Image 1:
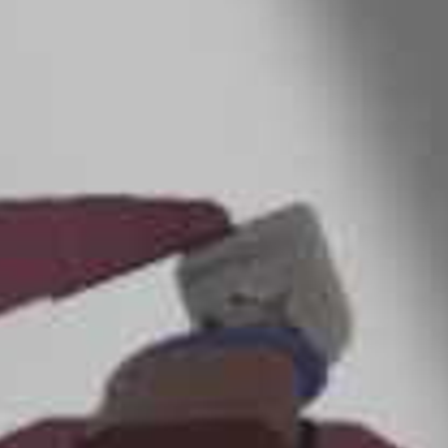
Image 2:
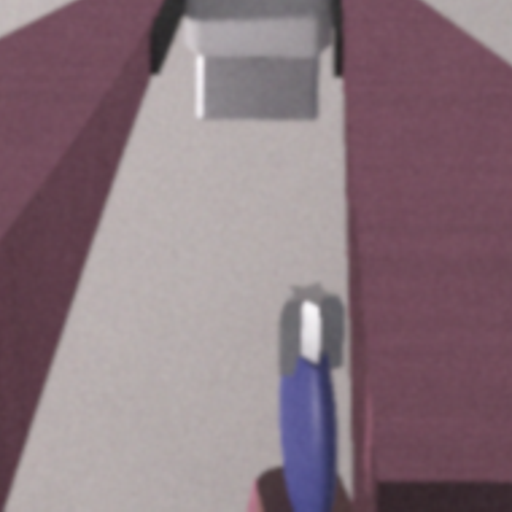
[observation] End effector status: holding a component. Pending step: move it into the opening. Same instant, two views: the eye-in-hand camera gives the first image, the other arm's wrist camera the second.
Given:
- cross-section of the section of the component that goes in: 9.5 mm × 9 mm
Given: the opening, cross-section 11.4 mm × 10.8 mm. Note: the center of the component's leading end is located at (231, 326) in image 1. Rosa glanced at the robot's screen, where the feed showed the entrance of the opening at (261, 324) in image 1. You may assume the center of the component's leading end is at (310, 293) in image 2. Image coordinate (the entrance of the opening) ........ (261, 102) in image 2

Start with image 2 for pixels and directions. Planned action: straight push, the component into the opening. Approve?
Not yet. Turn the component 16° anticlockwise, as seen from its back end. Move the component 7 mm to the left. Then guide it straight in.
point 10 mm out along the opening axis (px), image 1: (258, 345)
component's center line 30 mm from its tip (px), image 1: (208, 415)
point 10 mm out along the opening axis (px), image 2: (260, 172)
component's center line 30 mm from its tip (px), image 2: (306, 498)
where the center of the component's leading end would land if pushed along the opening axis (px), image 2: (313, 102)
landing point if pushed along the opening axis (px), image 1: (243, 271)
